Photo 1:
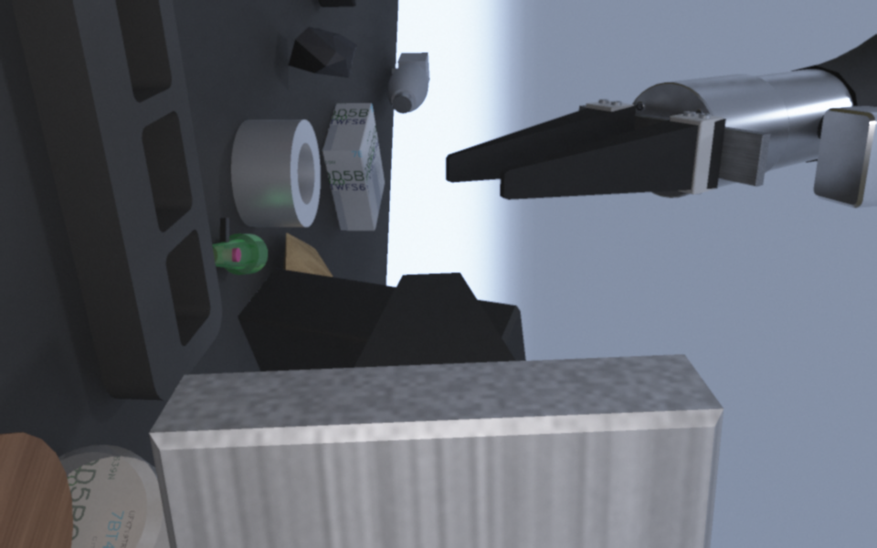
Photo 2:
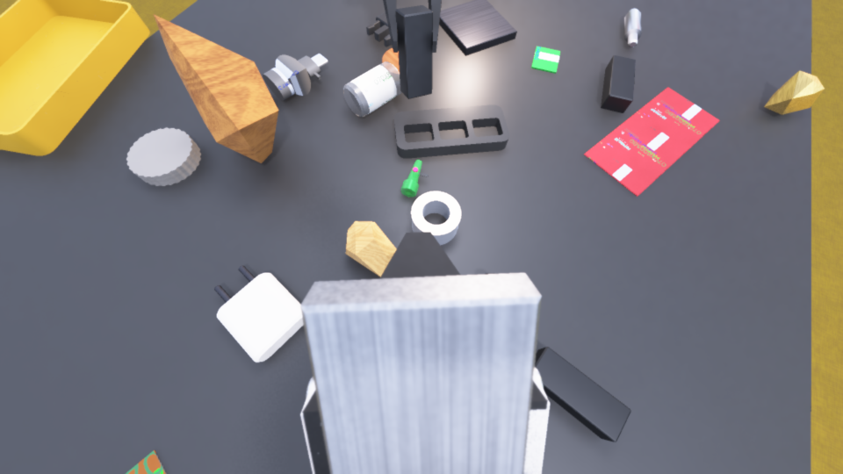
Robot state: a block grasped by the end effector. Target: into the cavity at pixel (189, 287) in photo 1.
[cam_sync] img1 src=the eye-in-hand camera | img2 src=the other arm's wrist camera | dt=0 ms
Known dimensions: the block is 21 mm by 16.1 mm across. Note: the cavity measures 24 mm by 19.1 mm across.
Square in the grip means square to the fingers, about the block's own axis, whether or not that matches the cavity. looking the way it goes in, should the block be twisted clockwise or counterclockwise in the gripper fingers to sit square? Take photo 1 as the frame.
clockwise
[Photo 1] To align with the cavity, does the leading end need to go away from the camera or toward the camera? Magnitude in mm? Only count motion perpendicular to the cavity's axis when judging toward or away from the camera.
away, 15.8 mm
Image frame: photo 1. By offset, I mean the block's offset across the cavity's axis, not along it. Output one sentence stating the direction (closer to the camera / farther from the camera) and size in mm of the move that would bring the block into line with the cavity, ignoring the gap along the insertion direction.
Move it 15.8 mm farther from the camera.
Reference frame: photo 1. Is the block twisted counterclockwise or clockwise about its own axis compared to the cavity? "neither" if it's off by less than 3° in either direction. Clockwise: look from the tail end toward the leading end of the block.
counterclockwise
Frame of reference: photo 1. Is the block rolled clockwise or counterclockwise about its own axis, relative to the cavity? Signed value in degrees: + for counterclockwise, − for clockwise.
17
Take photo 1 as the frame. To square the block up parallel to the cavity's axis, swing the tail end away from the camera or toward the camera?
away
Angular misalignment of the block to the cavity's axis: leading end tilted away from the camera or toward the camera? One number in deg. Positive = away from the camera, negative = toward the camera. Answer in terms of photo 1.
15
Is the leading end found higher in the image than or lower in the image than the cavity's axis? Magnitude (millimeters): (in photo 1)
lower, 8.4 mm
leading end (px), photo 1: x=268, y=325
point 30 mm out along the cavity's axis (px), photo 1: x=310, y=289
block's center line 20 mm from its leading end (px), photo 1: x=349, y=340
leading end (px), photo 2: x=416, y=92
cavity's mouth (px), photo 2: x=418, y=132
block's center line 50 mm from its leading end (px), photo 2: x=414, y=19
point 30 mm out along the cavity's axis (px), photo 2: x=419, y=104
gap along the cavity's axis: 25.2 mm
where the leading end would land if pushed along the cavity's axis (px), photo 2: x=416, y=116
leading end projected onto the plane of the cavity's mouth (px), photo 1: x=158, y=323
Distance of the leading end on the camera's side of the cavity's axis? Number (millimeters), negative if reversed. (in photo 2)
-17.7
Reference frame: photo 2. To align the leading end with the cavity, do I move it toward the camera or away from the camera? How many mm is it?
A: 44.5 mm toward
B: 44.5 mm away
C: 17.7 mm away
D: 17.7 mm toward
D
